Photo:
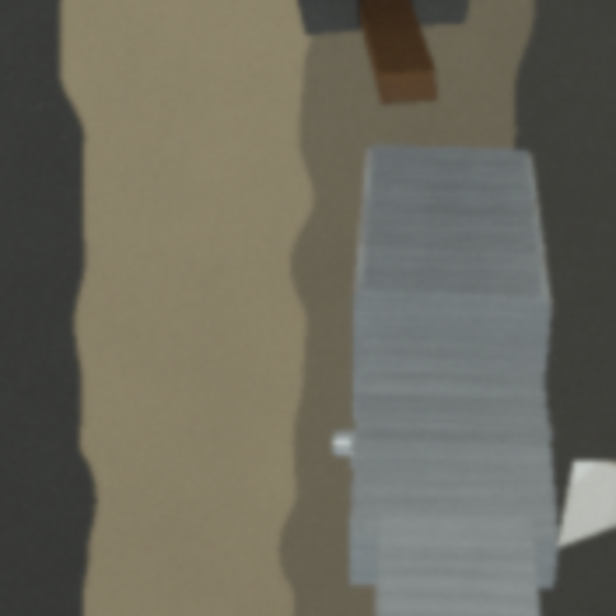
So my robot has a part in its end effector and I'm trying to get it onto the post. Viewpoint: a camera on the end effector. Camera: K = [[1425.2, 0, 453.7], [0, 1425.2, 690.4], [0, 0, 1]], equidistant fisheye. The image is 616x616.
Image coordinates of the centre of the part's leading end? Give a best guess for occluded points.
(446, 206)
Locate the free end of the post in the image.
(409, 90)
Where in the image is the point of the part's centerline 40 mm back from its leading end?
(452, 520)
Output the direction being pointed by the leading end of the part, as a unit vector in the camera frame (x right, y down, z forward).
[-0.01, -0.73, 0.68]
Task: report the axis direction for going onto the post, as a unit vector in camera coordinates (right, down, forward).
[-0.14, -0.72, 0.68]
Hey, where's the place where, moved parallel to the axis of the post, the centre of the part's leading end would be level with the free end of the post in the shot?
(415, 105)
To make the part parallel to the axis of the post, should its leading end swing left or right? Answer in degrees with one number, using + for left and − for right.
7
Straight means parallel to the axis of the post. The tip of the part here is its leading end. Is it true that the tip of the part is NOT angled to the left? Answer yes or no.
yes
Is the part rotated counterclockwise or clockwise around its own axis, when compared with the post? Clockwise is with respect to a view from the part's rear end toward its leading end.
Clockwise
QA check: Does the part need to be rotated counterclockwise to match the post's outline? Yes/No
Yes
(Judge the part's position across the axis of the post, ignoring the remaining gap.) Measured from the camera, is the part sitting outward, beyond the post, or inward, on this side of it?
Outward
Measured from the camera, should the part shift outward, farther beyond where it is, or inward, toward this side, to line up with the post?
Inward
